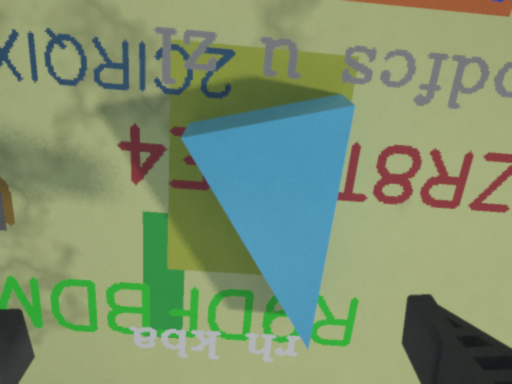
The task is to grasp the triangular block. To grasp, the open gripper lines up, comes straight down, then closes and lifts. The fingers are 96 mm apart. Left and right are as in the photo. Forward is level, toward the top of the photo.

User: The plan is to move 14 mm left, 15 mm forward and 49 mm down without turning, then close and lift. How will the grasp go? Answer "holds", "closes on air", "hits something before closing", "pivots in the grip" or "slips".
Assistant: hits something before closing

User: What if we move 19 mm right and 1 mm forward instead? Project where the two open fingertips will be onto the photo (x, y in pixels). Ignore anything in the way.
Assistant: [102, 328] and [475, 315]
